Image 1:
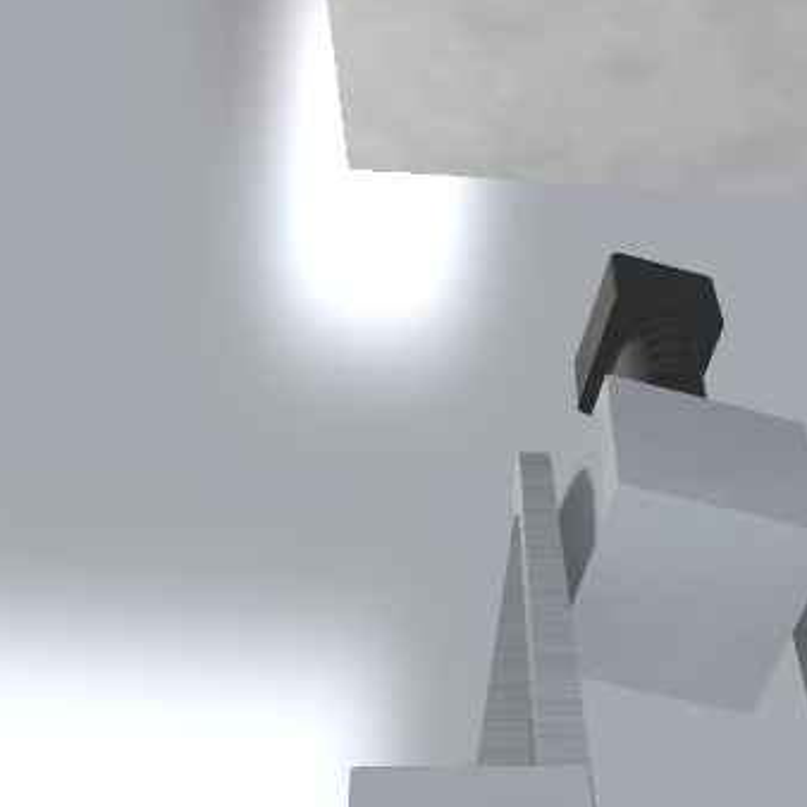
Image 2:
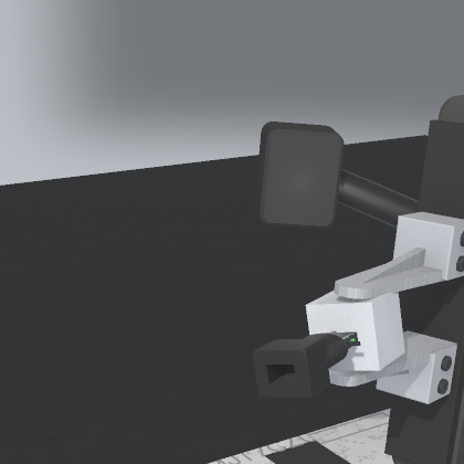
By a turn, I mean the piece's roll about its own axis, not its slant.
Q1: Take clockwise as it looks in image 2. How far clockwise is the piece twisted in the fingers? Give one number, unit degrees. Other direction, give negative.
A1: -13

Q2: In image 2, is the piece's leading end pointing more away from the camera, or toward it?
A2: Toward

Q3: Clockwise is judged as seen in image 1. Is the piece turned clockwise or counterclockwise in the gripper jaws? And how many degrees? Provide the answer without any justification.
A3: Clockwise, 13°

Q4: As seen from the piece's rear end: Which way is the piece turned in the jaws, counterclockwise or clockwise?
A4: Clockwise
